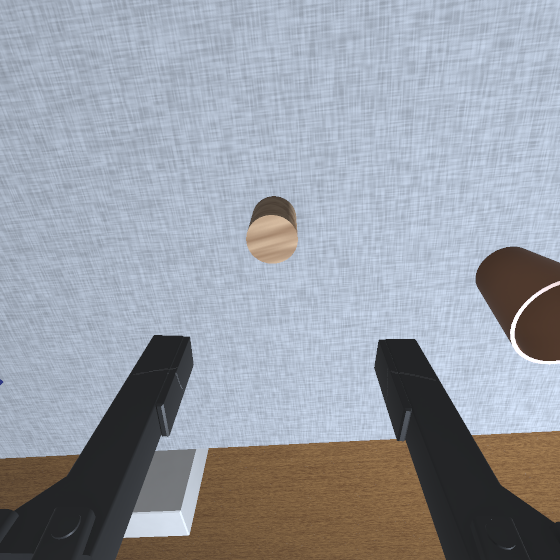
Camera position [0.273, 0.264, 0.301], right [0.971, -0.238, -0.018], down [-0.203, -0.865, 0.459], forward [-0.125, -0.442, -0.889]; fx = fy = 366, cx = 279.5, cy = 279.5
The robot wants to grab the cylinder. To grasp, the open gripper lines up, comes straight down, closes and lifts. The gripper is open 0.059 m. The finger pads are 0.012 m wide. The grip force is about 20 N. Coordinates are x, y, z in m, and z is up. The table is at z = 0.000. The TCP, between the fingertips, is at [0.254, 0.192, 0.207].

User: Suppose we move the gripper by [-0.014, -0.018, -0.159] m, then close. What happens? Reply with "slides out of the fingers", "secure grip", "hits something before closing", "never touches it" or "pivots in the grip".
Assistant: secure grip
